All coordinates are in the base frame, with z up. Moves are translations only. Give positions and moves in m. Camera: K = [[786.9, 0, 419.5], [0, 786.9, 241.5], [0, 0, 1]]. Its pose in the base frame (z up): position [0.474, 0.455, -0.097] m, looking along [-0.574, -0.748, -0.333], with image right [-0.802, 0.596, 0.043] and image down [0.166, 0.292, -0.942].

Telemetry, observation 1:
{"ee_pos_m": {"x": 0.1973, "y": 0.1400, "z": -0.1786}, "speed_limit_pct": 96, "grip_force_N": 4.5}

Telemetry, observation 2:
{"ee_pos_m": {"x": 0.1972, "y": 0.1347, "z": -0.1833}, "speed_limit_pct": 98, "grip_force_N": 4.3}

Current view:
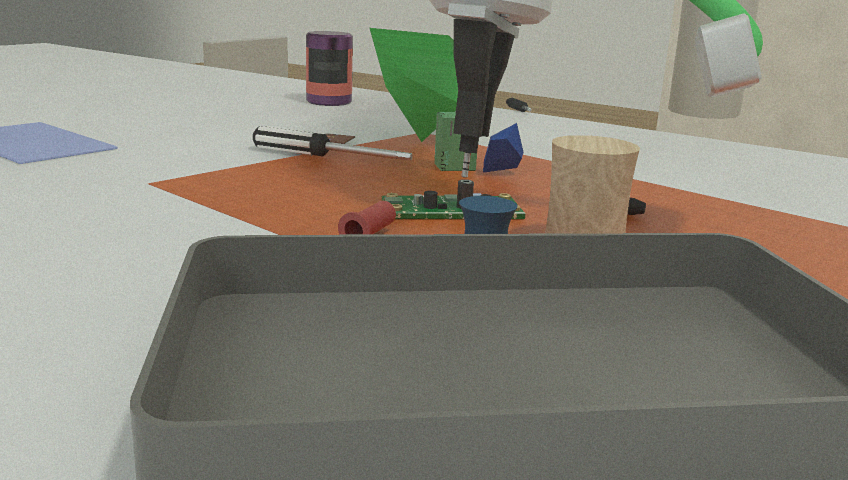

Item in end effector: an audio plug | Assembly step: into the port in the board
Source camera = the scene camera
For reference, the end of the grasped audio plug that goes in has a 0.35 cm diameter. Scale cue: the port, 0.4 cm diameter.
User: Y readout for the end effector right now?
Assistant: 0.1347 m
